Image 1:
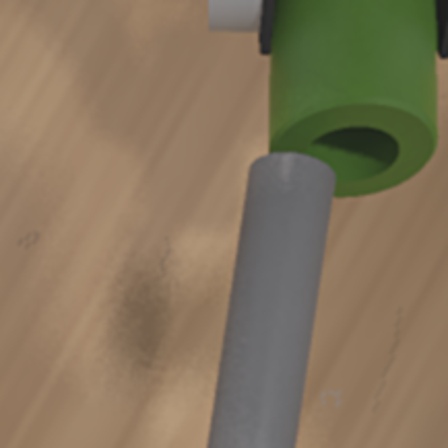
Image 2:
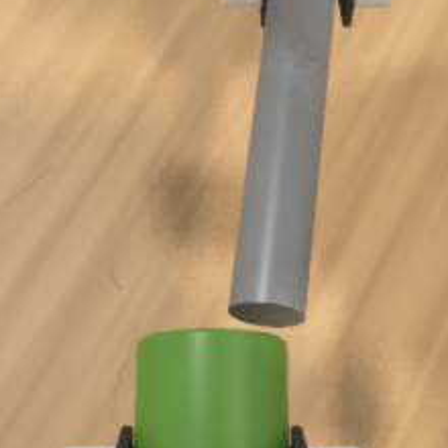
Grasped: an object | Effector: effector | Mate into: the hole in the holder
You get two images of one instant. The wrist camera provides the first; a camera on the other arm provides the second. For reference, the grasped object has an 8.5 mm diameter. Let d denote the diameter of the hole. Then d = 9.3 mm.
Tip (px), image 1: [292, 175]
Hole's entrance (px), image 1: [351, 155]
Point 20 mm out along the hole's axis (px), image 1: [351, 351]
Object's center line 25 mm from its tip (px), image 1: [253, 429]
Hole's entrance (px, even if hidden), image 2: [211, 342]
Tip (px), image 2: [266, 315]
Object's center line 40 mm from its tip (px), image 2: [300, 11]
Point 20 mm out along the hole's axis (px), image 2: [211, 169]
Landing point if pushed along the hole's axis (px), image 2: [266, 340]
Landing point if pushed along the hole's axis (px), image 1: [292, 148]
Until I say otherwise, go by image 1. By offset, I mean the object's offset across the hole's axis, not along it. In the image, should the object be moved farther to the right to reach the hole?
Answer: Yes
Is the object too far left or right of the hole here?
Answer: left
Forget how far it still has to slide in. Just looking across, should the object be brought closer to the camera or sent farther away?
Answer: farther away
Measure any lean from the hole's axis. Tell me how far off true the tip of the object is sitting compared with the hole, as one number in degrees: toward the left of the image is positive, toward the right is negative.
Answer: -8°
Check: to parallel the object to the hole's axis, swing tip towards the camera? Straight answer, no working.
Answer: No
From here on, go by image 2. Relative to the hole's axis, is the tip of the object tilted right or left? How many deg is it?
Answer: Left, 7 degrees
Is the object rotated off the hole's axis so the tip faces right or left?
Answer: Left
